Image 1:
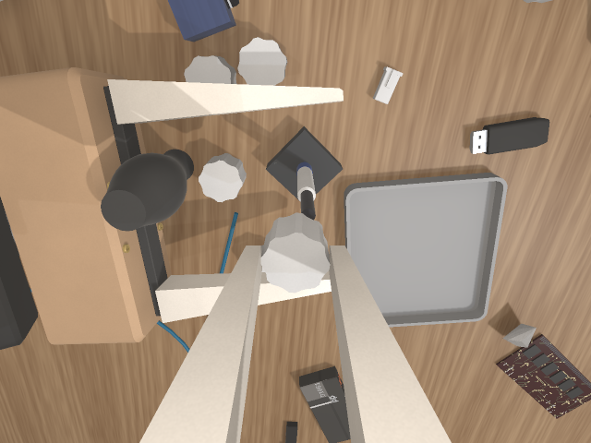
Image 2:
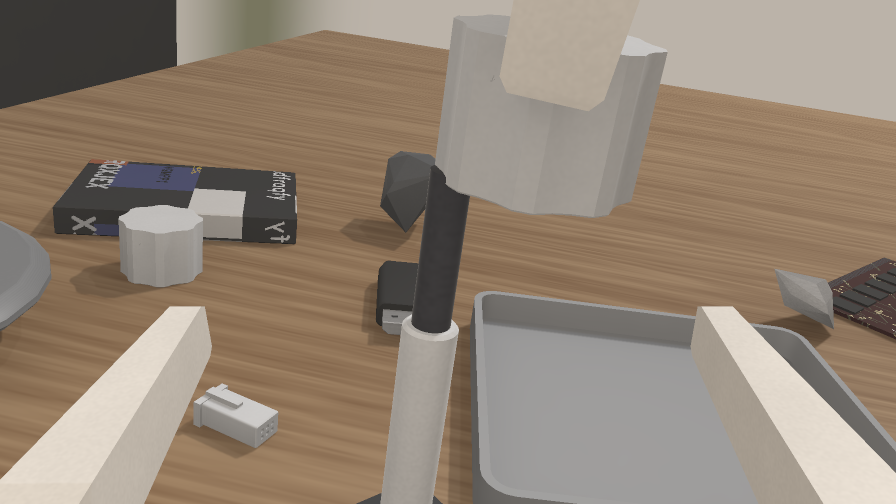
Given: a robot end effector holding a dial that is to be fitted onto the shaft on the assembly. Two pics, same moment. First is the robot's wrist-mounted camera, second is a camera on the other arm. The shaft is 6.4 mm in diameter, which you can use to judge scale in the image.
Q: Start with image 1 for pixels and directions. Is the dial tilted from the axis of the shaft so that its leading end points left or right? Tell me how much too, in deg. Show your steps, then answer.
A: Leading end at (296,240)
20 mm back along its center line: (295,263)
If it were straight, that would be at (296,263)
The difference has a component of 1.2 px left
At about 2.53 px/mm, that's 1.2 / 2.53 = 0.5 mm
Its rear end leans asin(0.5 / 20) = 1° that way, so its leading end points right
Final answer: right, 1 degree
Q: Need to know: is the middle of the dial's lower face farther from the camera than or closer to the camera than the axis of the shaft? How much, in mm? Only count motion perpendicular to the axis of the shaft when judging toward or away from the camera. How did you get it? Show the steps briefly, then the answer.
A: Image 1: leading end at (296,240), shaft at (308,215)
Image 2: leading end at (531,181), shaft at (451,170)
Let g be the gap along the axis, d the offset away from image 1's camera, and s the offset to the right in image 1
s ≈ -5.8 mm
In image 1 it looks 10.8 mm out along the axis: 0.39 g + 0.92 d + 0.04 s = 10.8
In image 2 it looks 0.0 mm out along the axis: 0.96 g + 0.28 s = 0.0
Solving: g = 1.7 mm, d = 11.3 mm
Final answer: farther, 11.3 mm
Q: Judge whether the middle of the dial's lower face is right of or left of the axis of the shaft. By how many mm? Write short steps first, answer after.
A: Leading end at (296,240), shaft at (308,215)
Gap along the axis ≈ 1.7 mm
Pushed straight on, it lands at (296,239)
Its miss has a component of 13.0 px left
Scale that way ≈ 2.25 px/mm
Offset = 13.0 / 2.25 = 5.8 mm
Final answer: left, 5.8 mm
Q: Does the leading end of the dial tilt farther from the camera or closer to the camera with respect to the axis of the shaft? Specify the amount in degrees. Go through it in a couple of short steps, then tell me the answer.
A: Leading end at (296,240)
20 mm back along its center line: (295,263)
If it were straight, that would be at (296,263)
The difference has a component of 0.0 px farther from the camera
At about 2.2 px/mm, that's 0.0 / 2.2 = 0.0 mm
Its rear end leans asin(0.0 / 20) = 0° that way
Final answer: 0 degrees
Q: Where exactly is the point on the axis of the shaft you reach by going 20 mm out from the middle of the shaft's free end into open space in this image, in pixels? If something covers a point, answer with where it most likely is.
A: (310,235)
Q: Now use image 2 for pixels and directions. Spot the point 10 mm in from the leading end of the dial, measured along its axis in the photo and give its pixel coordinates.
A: (545,111)
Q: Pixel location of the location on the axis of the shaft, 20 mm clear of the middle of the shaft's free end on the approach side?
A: (471,30)
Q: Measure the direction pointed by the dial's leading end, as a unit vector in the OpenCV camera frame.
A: [-0.13, 0.90, 0.41]
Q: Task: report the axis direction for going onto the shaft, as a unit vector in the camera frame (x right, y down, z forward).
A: [-0.13, 0.91, 0.38]
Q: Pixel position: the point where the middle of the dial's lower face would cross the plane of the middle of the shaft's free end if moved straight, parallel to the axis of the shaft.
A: (529,193)
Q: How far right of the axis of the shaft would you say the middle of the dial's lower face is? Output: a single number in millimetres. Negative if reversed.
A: 11.5
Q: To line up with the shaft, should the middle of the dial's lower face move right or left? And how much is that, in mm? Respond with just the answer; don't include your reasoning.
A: left, 11.5 mm
